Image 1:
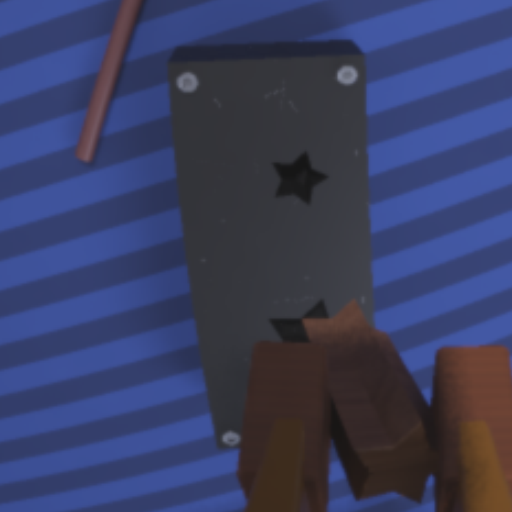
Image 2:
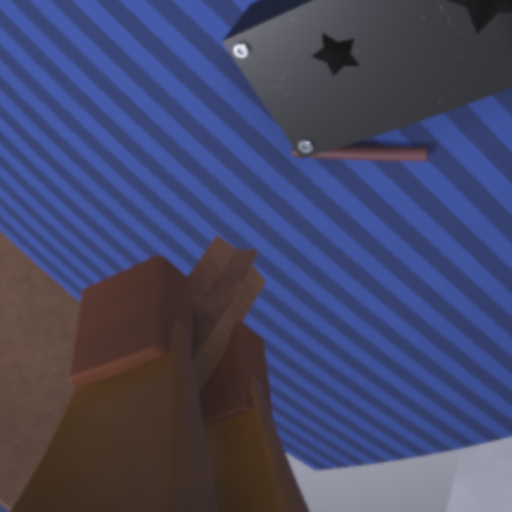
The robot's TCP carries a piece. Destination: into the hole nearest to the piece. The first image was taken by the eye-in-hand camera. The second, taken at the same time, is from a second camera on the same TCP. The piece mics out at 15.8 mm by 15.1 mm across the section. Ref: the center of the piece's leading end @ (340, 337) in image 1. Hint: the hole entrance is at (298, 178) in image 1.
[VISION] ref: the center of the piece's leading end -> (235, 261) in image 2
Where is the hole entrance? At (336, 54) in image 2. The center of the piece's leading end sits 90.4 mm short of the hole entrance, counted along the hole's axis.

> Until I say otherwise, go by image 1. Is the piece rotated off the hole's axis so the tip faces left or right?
left

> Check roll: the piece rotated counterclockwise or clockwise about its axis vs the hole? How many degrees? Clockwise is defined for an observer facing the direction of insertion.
clockwise, 2°

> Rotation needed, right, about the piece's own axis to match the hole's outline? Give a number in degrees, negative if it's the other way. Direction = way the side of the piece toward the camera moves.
-2

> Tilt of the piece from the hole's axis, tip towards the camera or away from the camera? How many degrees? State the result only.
towards, 1°

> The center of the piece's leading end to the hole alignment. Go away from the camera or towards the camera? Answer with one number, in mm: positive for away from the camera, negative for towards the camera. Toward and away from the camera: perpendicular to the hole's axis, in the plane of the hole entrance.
0.8

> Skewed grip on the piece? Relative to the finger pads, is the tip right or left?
left
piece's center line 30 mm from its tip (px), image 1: (388, 438)
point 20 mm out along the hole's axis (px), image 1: (304, 203)
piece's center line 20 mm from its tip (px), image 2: (193, 324)
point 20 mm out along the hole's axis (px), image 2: (321, 88)
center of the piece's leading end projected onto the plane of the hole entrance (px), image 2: (333, 54)
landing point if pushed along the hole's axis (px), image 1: (298, 176)

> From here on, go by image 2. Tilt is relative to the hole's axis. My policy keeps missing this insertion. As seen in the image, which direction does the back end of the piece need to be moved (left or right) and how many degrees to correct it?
Right, 4 degrees

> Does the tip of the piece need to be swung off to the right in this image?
No.
